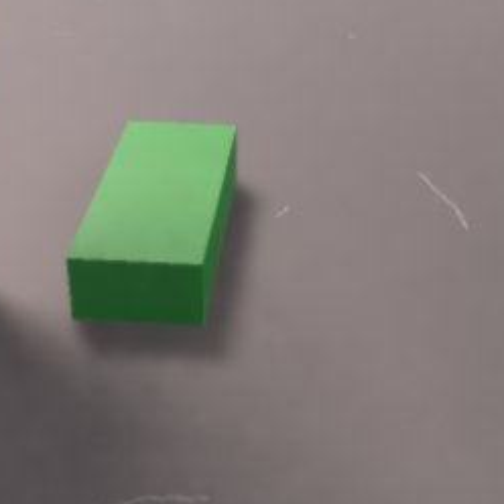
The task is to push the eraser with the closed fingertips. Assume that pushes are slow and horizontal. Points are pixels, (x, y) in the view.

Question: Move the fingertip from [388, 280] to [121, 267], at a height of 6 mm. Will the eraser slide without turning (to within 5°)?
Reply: No.
